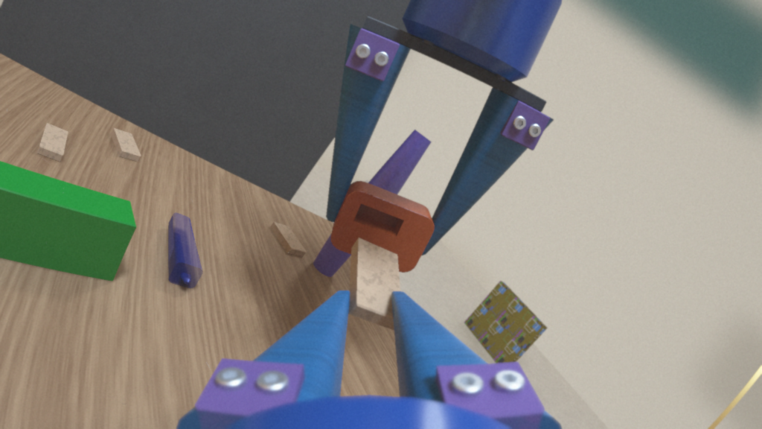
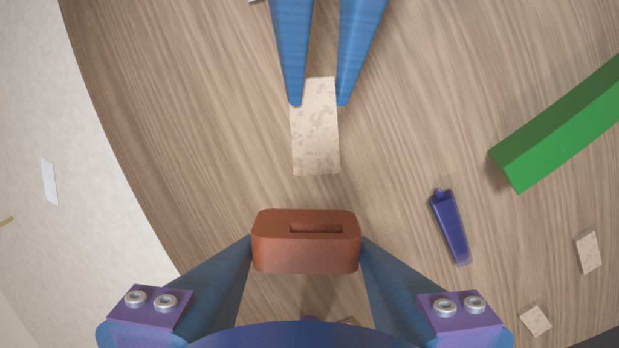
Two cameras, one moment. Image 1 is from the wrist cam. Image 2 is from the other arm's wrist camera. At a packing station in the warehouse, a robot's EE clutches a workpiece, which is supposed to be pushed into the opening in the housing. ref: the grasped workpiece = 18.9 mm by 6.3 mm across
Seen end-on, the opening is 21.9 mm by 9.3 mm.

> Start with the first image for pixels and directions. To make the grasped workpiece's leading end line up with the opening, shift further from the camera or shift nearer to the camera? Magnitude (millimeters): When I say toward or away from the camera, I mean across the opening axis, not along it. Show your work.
The first image: tip at [374, 250], opening at [378, 220]
The second image: tip at [317, 174], opening at [316, 228]
Let g be the gap along the axis, d the offset away from the first image's camera, and s the offset to the right in the first image
s ≈ -2.3 mm
In the first image it looks 12.7 mm out along the axis: 0.38 g + 0.92 d + 0.01 s = 12.7
In the second image it looks 21.9 mm out along the axis: 0.91 g + 0.37 d - 0.18 s = 21.9
Solving: g = 21.6 mm, d = 4.9 mm
=> Nearer, 4.9 mm
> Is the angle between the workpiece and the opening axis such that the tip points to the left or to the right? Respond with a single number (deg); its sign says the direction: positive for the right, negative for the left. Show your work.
Tip at [374, 250]
30 mm back along its center line: [375, 300]
If it were straight, that would be at [375, 287]
The difference has a component of 0.1 px to the left
At about 2.72 px/mm, that's 0.1 / 2.72 = 0.0 mm
Its back end leans asin(0.0 / 30) = 0° that way
=> 0
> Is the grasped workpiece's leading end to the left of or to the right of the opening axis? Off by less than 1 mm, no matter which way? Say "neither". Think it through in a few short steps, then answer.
Tip at [374, 250], opening at [378, 220]
Gap along the axis ≈ 21.7 mm
Pushed straight in, it lands at [374, 230]
Its miss has a component of 4.9 px to the left
Scale that way ≈ 2.12 px/mm
Offset = 4.9 / 2.12 = 2.3 mm
=> Left
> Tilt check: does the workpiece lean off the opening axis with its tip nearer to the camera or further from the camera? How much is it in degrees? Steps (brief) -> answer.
Tip at [374, 250]
30 mm back along its center line: [375, 300]
If it were straight, that would be at [375, 287]
The difference has a component of 14.2 px further from the camera
At about 2.28 px/mm, that's 14.2 / 2.28 = 6.2 mm
Its back end leans asin(6.2 / 30) = 12° that way, so its tip points nearer to the camera
=> Nearer, 12 degrees
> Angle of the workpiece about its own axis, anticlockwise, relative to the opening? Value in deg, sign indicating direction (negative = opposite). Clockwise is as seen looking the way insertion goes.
-7
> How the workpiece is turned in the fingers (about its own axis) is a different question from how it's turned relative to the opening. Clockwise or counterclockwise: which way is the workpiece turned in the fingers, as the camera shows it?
clockwise
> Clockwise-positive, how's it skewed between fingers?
+28°
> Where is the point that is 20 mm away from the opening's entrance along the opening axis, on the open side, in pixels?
[379, 238]
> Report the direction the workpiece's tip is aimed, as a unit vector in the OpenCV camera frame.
[-0.03, -0.54, 0.84]
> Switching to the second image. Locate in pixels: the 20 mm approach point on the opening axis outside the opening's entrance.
[317, 181]
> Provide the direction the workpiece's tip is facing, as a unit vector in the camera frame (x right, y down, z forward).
[0.06, 1.00, 0.06]
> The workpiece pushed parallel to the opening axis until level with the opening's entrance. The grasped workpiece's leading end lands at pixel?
[316, 223]
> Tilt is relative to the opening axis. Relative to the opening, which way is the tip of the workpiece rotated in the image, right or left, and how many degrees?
Right, 5 degrees
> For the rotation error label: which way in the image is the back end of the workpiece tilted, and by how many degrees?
Left, 5°
